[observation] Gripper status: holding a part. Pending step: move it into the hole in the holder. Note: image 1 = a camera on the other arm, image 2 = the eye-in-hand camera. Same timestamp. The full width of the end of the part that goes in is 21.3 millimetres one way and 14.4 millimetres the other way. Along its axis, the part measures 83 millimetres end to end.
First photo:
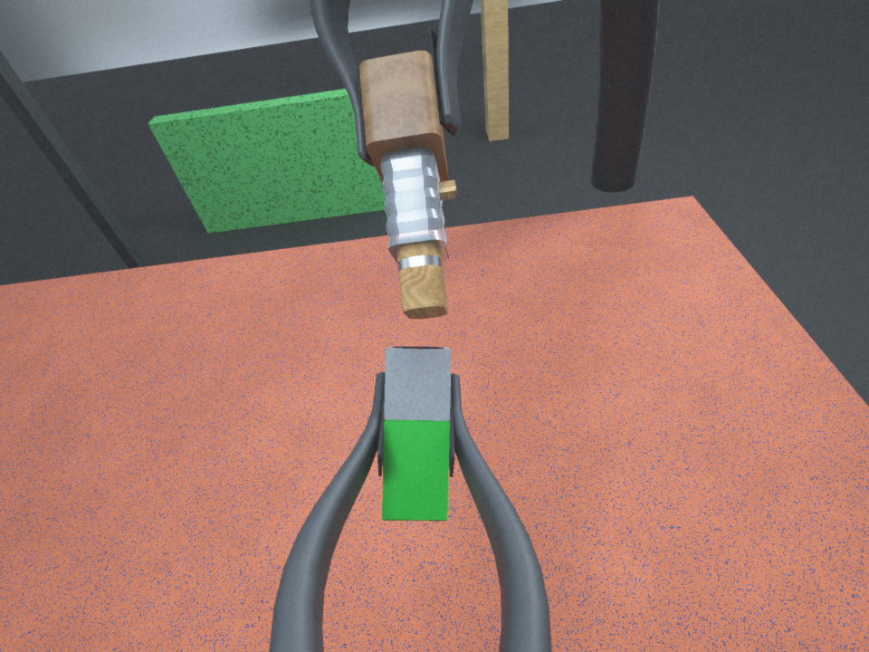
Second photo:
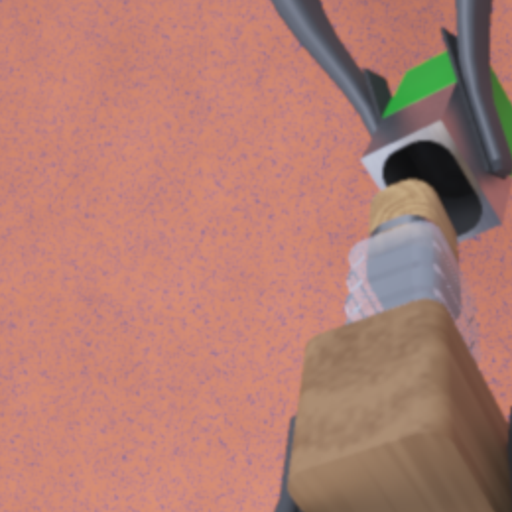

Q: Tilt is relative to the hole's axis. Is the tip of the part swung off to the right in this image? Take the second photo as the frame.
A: No.

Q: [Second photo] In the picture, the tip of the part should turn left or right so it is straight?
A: right

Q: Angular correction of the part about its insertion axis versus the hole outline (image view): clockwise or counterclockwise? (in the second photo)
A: counterclockwise

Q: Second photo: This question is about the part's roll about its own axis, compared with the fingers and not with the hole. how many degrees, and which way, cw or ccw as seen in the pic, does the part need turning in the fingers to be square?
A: 24° cw

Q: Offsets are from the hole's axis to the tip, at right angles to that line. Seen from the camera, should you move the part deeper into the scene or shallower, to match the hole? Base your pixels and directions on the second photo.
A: Shallower

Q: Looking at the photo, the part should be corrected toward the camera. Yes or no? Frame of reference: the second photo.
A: Yes

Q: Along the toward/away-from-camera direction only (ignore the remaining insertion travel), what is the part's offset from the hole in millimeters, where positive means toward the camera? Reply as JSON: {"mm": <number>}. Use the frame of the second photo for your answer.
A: {"mm": -1.9}

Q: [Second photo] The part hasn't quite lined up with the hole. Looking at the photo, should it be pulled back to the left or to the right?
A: It should be pulled back to the right.
